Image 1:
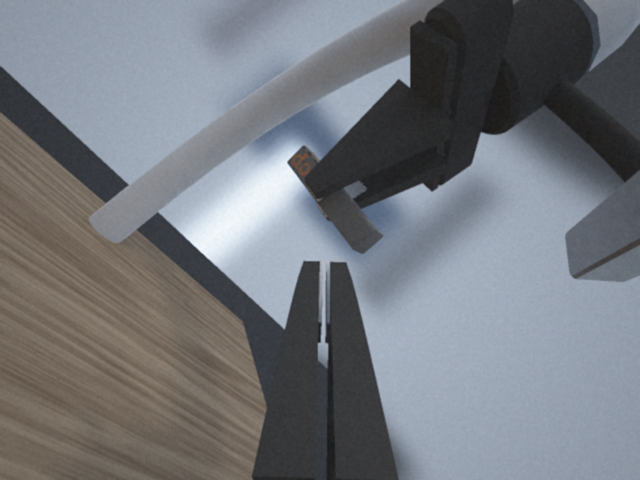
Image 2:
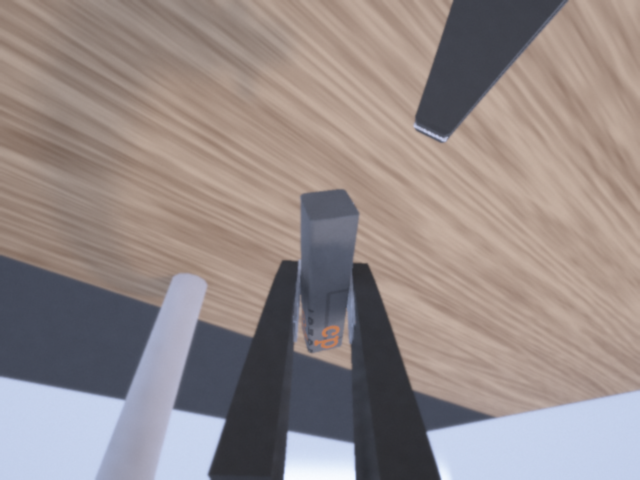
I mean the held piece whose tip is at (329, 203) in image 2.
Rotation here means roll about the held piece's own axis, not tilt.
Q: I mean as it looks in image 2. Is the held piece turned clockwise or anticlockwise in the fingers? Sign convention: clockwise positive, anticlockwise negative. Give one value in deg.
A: -16
